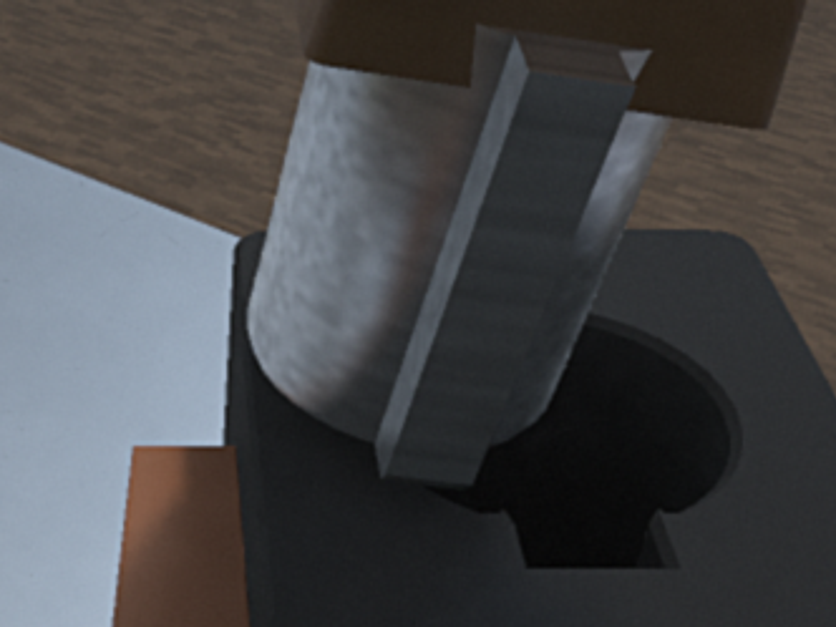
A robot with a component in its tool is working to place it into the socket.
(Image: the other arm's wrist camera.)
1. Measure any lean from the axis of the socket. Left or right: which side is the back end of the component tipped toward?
Right
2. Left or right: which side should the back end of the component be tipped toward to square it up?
Left
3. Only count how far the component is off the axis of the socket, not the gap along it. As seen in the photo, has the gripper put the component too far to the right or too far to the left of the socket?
It has put it too far to the left.
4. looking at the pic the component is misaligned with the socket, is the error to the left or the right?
to the left
